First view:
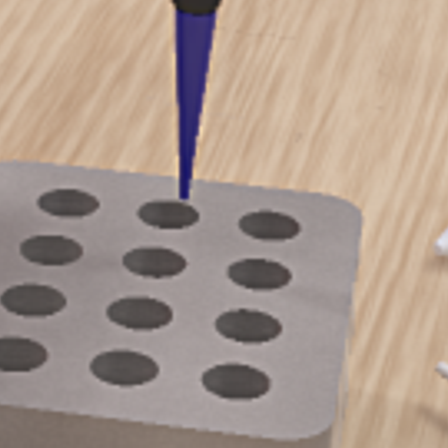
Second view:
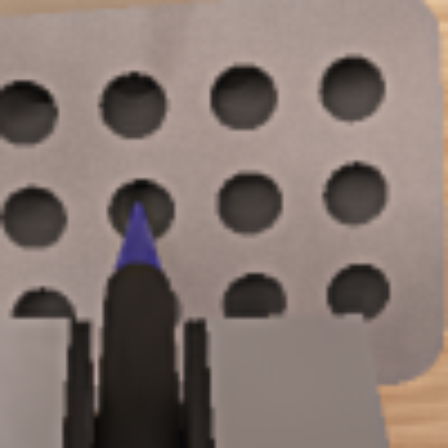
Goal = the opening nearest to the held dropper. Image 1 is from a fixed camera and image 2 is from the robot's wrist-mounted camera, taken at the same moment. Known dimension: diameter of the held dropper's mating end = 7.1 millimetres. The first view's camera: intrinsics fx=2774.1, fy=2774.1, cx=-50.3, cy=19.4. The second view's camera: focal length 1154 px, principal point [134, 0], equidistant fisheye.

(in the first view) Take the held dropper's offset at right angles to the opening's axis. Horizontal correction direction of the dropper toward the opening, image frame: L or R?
L

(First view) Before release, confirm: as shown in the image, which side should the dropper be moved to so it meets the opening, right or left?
Left

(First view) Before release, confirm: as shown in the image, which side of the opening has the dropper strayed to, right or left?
Right
